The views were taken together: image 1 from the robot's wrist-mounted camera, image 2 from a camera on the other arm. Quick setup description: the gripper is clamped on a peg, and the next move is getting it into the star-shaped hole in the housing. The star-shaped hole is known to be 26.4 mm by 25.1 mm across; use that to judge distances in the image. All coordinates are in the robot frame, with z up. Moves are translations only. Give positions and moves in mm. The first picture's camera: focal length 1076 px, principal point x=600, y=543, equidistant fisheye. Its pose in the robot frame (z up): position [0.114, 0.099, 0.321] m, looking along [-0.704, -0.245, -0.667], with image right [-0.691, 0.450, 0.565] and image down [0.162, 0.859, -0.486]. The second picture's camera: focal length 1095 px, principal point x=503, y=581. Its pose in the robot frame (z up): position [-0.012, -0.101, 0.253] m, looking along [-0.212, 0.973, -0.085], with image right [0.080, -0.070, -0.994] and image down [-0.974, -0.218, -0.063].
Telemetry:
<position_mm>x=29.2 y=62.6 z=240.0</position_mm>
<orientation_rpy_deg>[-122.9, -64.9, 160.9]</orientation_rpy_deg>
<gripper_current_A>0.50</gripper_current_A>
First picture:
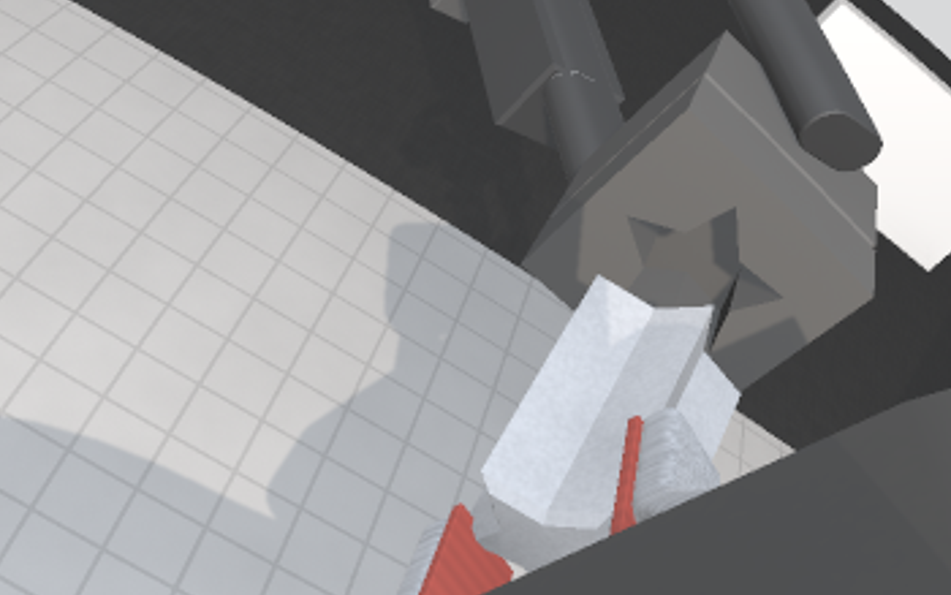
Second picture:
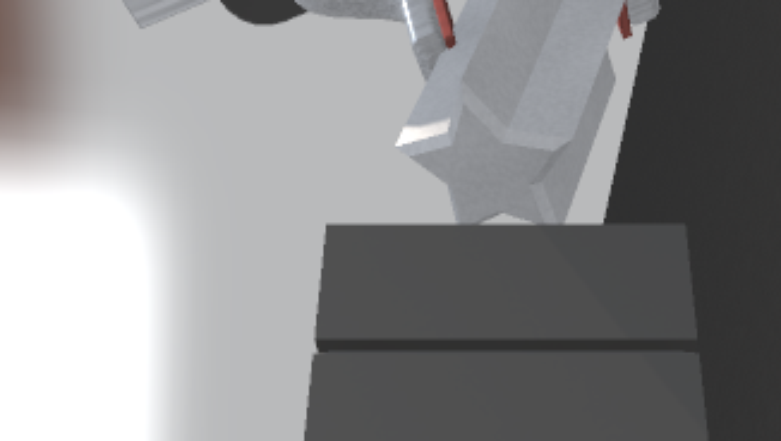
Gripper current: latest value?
0.50 A
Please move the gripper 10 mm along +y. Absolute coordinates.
x=29.2 y=72.6 z=240.0
